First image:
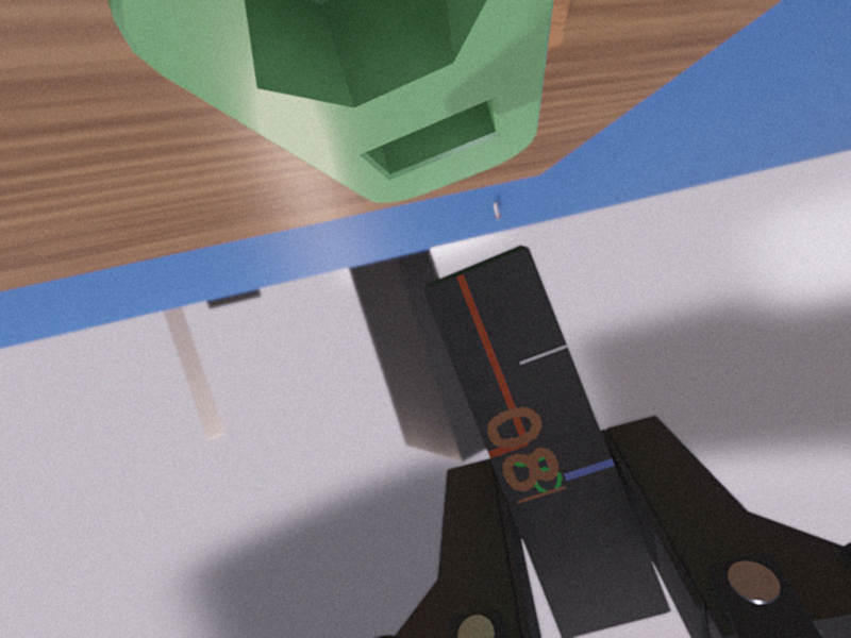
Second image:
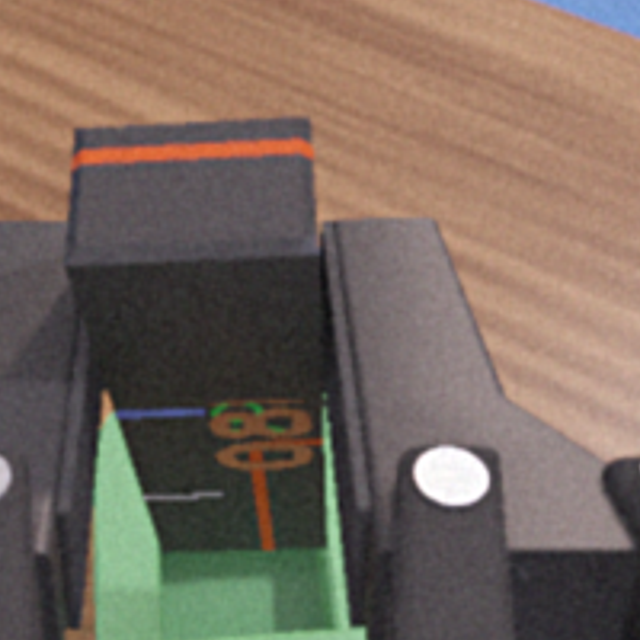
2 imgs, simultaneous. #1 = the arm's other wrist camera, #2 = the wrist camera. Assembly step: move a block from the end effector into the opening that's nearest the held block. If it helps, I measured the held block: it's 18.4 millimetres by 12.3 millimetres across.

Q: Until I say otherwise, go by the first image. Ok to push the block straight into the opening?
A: Not yet. Tilt the block's tail end 4 deg left, pivoting on its tip. Twist it 4 deg counterclockwise, as seen from its tail end. Then push it straight in.
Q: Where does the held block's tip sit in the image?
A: (474, 266)
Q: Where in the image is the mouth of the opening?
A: (435, 144)
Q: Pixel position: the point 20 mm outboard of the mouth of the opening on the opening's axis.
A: (470, 255)
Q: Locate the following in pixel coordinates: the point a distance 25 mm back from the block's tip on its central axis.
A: (525, 397)
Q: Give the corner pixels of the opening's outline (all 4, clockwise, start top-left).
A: (364, 154), (492, 100), (497, 135), (391, 178)
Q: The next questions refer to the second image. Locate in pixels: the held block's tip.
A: (243, 498)
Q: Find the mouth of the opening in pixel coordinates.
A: (242, 571)
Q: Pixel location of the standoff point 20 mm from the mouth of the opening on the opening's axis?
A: (244, 514)
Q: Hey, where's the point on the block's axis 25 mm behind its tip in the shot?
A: (228, 407)
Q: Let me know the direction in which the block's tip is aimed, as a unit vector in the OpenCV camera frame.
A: [0.09, 0.61, 0.78]
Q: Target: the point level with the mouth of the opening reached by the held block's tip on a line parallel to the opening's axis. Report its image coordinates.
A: (242, 563)
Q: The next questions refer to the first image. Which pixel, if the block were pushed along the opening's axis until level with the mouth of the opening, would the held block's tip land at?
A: (436, 146)
